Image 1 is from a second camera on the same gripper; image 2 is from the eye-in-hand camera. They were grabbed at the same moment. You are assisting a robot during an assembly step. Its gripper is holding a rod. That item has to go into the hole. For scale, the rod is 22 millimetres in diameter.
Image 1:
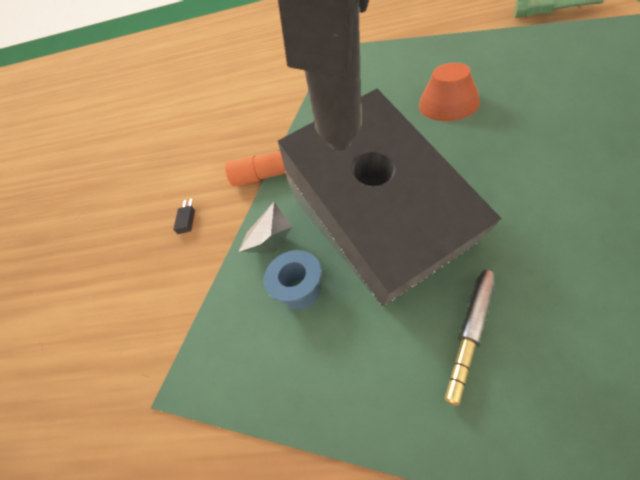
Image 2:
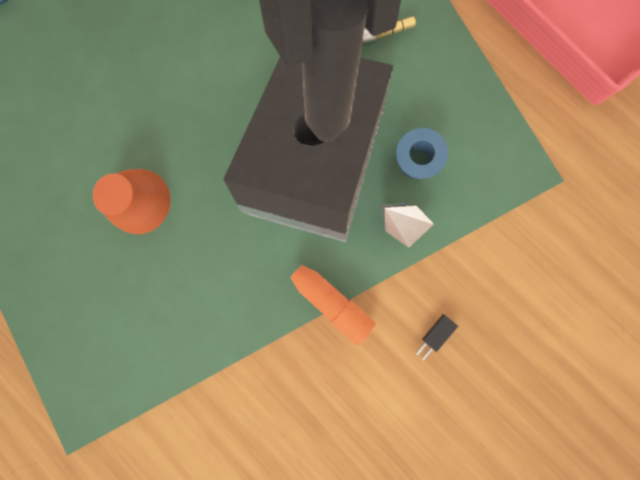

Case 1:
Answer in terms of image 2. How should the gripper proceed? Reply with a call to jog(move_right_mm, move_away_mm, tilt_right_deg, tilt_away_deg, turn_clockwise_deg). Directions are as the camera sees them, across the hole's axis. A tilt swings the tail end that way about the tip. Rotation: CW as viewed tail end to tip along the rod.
jog(-8.0, 16.4, -2, 4, 0)
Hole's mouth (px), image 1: (373, 167)
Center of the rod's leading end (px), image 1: (340, 142)
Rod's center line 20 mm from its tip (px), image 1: (337, 112)
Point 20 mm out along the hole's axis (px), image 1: (376, 144)
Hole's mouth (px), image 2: (312, 128)
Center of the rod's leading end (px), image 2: (326, 132)
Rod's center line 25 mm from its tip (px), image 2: (328, 98)
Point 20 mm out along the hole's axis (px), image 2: (310, 103)
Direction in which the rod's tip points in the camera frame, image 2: [-0.04, 0.28, 0.96]
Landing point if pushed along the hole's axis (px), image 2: (326, 152)
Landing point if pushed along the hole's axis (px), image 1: (340, 162)
